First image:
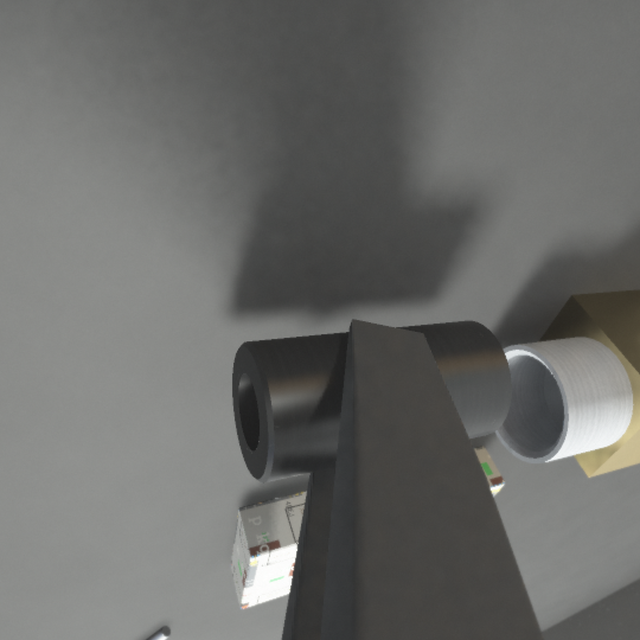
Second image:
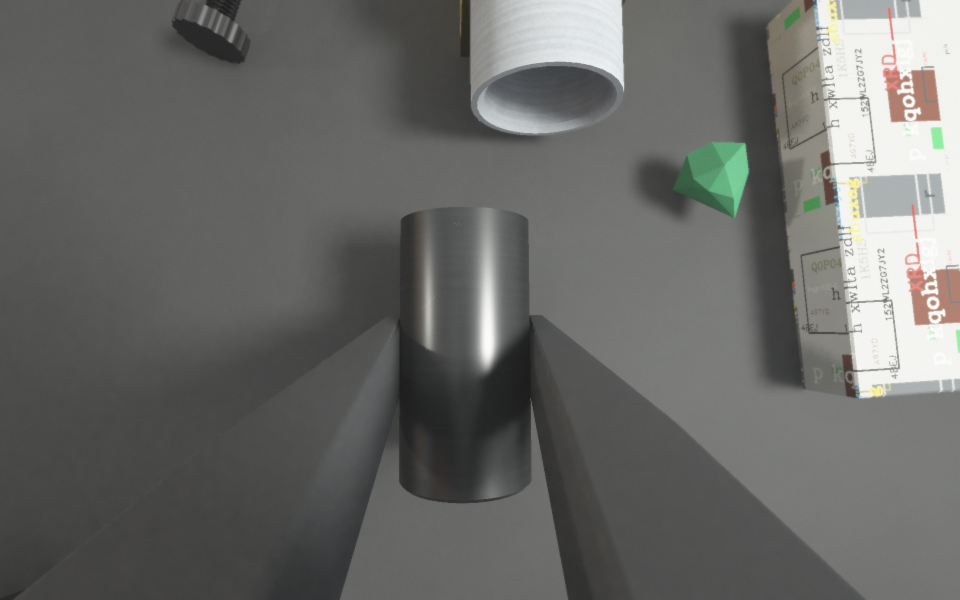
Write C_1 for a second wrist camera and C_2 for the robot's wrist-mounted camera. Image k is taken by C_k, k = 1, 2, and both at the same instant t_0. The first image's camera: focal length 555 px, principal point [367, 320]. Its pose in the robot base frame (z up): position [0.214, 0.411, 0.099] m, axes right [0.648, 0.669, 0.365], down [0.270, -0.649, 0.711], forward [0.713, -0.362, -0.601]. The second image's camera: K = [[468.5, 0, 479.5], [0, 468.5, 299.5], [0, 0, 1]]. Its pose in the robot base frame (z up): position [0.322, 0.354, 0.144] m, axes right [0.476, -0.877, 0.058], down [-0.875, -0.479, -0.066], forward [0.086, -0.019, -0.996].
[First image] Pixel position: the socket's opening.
[522, 403]
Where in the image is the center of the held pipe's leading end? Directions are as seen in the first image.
[472, 377]
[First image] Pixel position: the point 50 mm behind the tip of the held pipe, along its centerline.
[302, 403]
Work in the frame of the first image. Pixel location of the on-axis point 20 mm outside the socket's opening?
[474, 412]
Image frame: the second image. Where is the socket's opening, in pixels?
[545, 104]
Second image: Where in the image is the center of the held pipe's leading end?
[464, 223]
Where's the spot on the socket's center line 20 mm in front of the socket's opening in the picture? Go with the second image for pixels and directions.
[546, 179]
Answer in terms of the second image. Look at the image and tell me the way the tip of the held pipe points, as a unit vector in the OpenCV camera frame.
[-0.01, -1.00, 0.07]
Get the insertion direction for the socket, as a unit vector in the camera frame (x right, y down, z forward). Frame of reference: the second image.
[-0.01, -1.00, 0.07]
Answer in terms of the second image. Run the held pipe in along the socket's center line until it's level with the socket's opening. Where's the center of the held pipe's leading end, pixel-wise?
[464, 100]
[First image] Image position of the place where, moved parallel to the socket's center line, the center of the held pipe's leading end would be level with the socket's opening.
[556, 364]
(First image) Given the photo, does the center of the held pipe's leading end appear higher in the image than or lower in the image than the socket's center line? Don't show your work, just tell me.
higher
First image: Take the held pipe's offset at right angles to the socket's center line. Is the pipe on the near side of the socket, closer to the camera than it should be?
Yes
